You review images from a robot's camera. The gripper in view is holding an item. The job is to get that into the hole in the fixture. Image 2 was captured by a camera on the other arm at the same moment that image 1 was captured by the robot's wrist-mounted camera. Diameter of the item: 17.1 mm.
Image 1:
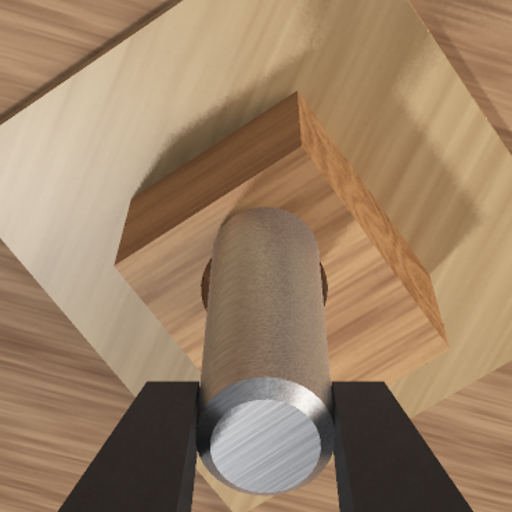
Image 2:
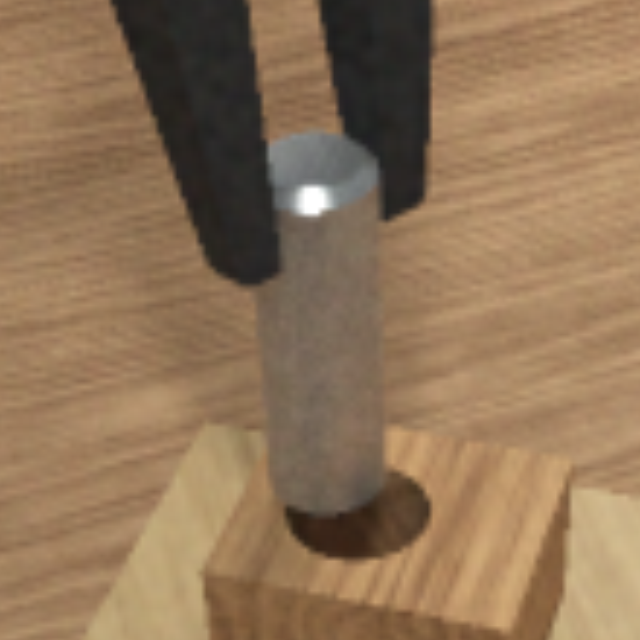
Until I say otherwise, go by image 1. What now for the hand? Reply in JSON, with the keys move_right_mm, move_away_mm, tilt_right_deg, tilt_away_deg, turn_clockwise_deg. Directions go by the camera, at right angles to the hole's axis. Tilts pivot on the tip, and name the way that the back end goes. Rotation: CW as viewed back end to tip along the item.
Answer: {"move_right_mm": -0.2, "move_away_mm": 7.2, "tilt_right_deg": 0, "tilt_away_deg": 0, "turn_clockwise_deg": 0}
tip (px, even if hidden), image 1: [265, 250]
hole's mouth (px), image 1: [264, 289]
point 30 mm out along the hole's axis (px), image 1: [264, 390]
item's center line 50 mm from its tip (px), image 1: [265, 430]
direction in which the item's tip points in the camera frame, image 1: [0.00, -0.35, 0.93]
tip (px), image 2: [328, 484]
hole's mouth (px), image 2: [358, 511]
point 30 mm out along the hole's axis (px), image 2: [351, 340]
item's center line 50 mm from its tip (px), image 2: [312, 183]
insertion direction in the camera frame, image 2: [0.05, 0.68, 0.73]
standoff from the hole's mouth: 0.1 mm
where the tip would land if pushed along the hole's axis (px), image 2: [328, 485]
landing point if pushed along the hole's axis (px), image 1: [265, 249]
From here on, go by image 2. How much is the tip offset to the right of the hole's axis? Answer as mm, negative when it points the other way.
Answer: -4.1
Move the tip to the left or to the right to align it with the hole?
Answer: right
